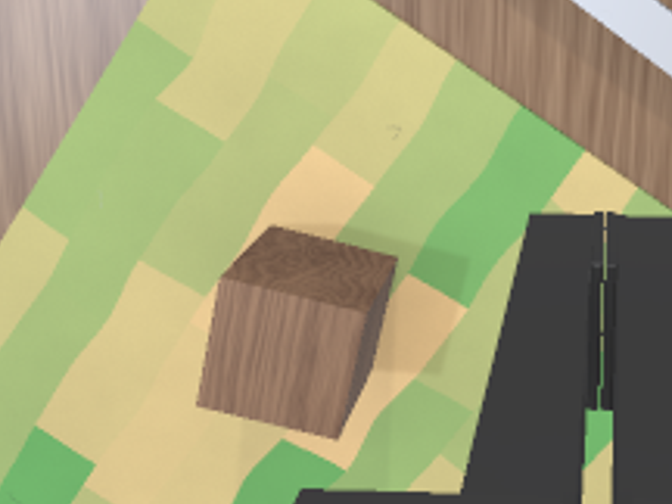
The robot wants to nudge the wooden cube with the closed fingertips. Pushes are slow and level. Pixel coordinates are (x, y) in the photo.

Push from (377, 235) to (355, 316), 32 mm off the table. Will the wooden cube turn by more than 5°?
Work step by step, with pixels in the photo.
In the photo, it goes mostly down.
The center of mass is at (302, 327). Projected to the push's height, it's at (288, 348).
The push's line passes right of the center of mass.
Pushing down, right of the center of mass, turns it clockwise.
Answer: Yes
